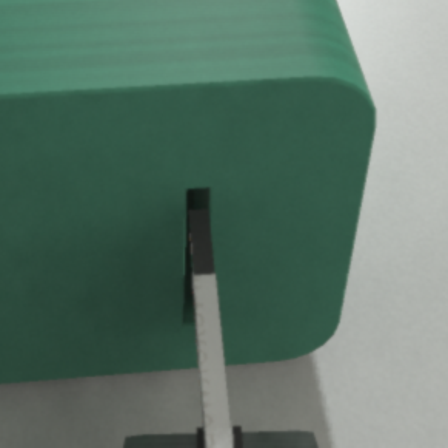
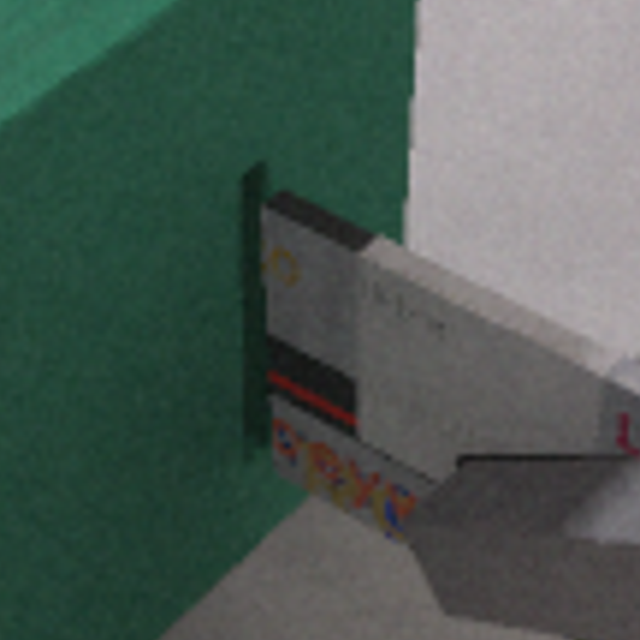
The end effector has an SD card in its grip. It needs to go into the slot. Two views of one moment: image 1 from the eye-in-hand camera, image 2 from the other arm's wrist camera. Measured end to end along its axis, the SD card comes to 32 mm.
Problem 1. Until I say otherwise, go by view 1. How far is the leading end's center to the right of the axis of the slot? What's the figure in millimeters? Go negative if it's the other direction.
0.4
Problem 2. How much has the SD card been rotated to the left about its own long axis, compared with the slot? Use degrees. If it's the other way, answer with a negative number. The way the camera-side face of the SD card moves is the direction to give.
3
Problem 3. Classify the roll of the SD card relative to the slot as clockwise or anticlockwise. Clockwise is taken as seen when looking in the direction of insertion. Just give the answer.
anticlockwise
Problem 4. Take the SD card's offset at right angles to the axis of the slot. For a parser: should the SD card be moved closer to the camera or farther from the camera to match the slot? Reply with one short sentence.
It should be moved closer to the camera.
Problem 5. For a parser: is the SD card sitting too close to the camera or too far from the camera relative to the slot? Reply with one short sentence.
It is too far from the camera.
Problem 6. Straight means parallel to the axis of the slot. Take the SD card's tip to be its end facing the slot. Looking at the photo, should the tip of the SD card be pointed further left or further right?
It should be pointed further left.
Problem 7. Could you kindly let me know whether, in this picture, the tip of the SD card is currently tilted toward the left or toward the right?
The tip is tilted toward the right.
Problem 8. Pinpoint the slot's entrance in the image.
(196, 261)
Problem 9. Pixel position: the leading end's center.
(202, 278)
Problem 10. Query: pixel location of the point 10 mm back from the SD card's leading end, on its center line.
(209, 365)
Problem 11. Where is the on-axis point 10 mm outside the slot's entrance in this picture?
(206, 346)
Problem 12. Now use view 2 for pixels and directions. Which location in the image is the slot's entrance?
(255, 320)
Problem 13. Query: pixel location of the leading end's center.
(276, 337)
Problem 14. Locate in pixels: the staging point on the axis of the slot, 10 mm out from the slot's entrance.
(378, 380)
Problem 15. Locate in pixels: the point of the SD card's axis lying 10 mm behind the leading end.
(395, 401)
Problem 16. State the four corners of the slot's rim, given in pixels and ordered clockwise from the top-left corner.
(242, 178), (266, 158), (266, 444), (245, 463)
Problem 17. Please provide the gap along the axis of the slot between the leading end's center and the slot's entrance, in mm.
1.3
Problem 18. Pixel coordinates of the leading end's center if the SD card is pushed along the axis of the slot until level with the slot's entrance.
(260, 330)
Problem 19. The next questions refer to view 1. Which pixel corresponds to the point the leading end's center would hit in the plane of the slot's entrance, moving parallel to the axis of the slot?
(200, 267)
